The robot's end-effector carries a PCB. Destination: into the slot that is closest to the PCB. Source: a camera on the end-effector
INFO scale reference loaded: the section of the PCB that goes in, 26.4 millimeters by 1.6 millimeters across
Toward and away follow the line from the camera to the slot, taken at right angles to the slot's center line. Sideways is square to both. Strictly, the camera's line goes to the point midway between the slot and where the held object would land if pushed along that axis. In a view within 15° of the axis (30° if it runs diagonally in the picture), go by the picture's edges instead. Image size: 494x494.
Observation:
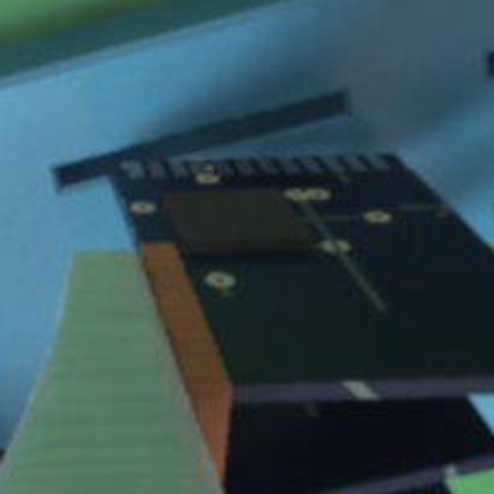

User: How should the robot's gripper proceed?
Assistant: Swing the PCB's rear end 3 deg away from the camera, pivoting on its leading end. Twist it 14 deg counterclockwise, as seen from its rear end. Move the PCB 3.0 mm left and 3.6 mm towards the camera. Then guide it straight in.
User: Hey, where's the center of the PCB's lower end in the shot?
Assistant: (250, 165)
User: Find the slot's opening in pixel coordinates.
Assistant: (200, 142)
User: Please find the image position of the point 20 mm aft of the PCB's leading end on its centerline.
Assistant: (316, 260)
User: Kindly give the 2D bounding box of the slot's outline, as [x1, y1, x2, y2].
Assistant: [56, 93, 346, 190]
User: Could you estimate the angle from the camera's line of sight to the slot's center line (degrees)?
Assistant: 27
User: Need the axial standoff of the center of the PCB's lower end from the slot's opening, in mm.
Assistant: 1.8
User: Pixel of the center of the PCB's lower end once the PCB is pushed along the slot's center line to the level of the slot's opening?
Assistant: (245, 157)
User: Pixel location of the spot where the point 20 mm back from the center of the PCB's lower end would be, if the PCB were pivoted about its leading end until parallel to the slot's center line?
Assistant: (315, 273)
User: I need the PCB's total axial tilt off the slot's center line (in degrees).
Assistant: 3
